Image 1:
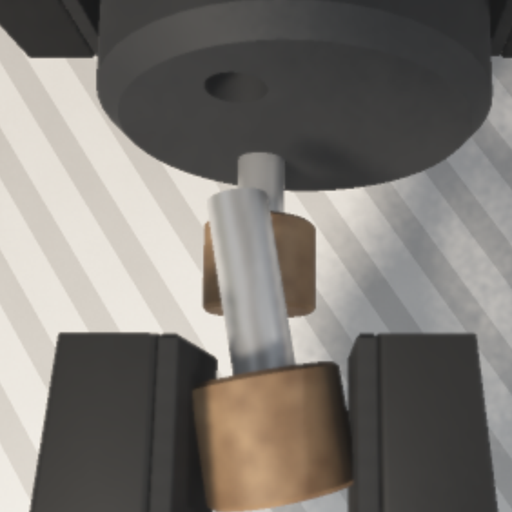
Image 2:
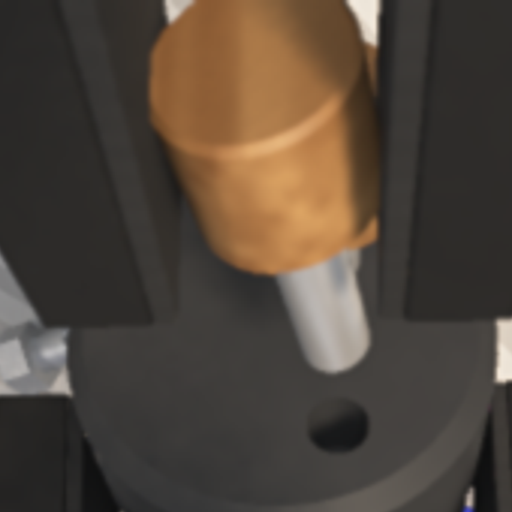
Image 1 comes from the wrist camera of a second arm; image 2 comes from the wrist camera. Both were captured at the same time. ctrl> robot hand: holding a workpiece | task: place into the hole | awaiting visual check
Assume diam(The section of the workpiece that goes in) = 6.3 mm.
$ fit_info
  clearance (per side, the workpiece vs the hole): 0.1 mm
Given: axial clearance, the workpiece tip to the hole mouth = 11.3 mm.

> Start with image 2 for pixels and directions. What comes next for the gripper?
Tilt the workpiece's back end 10 degrees right, pivoting on its tip. Shift the workpiece 1.7 mm towards the camera. Then guide it straight in.
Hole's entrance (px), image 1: (236, 88)
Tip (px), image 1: (237, 199)
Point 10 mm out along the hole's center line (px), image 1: (234, 181)
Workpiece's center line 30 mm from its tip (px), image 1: (284, 494)
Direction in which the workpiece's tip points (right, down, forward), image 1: [-0.18, -0.97, 0.14]
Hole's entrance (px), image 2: (337, 425)
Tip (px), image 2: (335, 341)
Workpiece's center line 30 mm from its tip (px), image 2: (249, 58)
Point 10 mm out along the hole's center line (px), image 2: (337, 366)
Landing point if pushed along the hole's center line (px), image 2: (336, 410)
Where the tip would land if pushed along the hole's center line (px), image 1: (239, 96)
